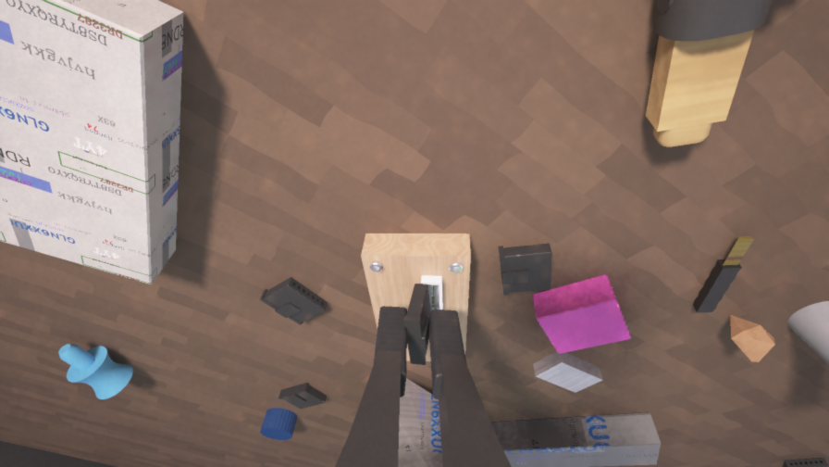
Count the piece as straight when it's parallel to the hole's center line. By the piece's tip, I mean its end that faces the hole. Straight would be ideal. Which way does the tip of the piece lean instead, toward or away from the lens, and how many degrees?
Away from the lens, 7°

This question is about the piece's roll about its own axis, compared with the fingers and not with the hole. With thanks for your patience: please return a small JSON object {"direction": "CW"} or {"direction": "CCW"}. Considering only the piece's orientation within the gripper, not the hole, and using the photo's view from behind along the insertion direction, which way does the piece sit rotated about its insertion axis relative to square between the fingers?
{"direction": "CCW"}

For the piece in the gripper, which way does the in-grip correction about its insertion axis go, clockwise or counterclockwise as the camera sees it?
clockwise

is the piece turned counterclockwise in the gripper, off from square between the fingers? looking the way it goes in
yes

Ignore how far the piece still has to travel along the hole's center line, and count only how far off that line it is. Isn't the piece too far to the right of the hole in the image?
No

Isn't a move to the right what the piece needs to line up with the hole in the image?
Yes

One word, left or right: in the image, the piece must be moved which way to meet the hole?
right

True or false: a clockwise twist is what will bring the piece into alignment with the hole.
True

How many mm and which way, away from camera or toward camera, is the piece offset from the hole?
1.4 mm toward the camera.

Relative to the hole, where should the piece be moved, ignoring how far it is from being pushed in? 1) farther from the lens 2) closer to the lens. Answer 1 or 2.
1

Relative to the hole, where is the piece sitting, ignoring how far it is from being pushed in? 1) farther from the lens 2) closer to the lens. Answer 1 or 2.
2

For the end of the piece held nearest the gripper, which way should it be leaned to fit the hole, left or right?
right

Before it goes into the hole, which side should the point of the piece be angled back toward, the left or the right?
It should be angled back toward the left.
